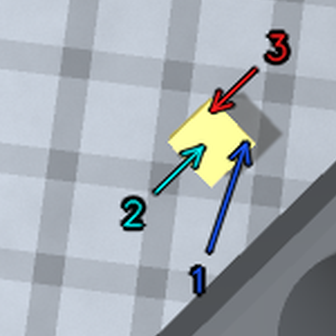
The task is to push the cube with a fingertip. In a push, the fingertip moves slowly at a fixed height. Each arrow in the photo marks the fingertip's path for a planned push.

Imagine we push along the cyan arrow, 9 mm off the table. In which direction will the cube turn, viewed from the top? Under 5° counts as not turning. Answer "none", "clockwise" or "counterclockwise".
none
